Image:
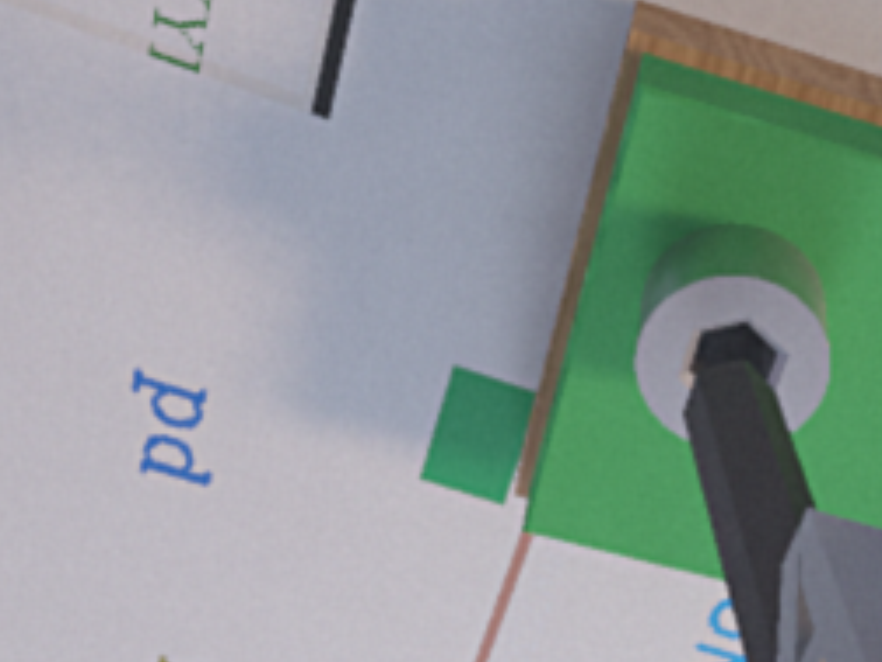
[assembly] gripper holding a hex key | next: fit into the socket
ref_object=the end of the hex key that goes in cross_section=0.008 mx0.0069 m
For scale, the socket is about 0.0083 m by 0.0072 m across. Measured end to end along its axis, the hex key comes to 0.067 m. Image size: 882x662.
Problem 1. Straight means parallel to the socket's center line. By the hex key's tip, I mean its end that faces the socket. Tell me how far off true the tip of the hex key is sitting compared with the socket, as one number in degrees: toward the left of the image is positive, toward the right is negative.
9°
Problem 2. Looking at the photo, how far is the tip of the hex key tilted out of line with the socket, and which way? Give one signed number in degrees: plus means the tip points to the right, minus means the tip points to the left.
-9°
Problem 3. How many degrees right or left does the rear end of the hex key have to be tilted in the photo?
9° left.
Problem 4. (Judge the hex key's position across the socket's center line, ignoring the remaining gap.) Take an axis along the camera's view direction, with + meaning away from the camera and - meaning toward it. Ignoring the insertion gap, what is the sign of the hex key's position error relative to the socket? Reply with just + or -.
-
